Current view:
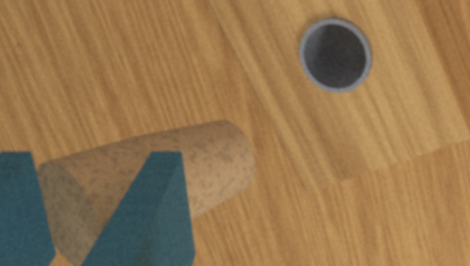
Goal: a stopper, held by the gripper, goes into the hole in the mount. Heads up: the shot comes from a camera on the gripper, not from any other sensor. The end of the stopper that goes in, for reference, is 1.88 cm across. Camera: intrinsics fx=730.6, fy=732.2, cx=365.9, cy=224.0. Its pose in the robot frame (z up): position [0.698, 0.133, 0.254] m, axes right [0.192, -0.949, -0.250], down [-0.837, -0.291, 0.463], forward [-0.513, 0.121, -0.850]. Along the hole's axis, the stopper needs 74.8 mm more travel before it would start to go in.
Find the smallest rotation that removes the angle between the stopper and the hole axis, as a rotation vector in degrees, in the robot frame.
[24, 3, 0]
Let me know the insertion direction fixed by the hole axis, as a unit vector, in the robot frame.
[0.00, 0.00, -1.00]
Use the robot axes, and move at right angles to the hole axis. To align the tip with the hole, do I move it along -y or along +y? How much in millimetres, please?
0.0 mm
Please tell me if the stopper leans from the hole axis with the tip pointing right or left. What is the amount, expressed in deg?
right, 23.6 degrees
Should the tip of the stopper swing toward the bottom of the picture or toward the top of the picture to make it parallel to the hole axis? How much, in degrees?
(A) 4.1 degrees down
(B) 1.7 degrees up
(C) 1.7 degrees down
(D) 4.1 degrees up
B
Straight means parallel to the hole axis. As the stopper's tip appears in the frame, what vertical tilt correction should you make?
Tip tilted up
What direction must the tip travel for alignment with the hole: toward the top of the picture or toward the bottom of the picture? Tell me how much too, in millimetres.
up, 0.1 mm
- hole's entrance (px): (334, 56)
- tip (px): (230, 155)
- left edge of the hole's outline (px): (303, 54)
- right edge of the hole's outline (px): (366, 59)
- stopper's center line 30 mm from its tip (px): (103, 203)
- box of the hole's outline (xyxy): [303, 23, 366, 88]
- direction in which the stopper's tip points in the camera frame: [0.62, -0.35, 0.70]
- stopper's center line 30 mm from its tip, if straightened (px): (158, 222)
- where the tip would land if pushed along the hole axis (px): (334, 57)
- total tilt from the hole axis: 23.7 degrees
